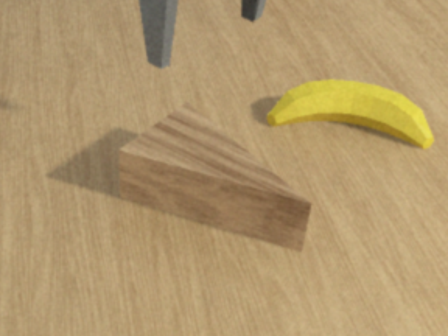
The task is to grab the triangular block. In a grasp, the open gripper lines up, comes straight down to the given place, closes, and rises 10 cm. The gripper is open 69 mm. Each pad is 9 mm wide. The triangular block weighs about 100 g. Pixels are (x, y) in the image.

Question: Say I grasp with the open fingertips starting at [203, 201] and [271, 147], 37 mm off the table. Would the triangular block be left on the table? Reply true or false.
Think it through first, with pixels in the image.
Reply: Way in: clear.
The fingers overlap it by 4 mm from their tips.
Width at the pads: 31 mm
Once gripped, the pads press on it about 15° from head-on.
Weight: about 100 g
Center of mass: [200, 172], 29 mm horizontally from the middle of where it's gripped
The pads can hold that.
Answer: false
